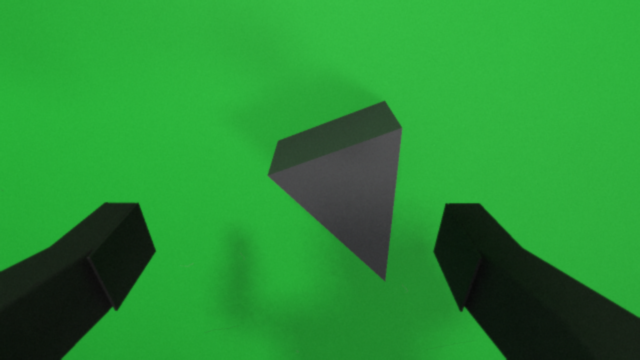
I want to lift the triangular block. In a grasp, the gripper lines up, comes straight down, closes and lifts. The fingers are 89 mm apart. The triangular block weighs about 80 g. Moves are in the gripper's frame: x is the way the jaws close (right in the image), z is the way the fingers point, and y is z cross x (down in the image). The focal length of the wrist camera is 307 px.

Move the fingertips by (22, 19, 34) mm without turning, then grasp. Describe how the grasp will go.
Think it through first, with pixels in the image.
Open fingertips: (248, 211) and (453, 211)
Their height above the table: 43 mm
Way in: clear.
Between the pads: nothing. They close 5 mm short of it.
Answer: The fingers miss it, and close on air.
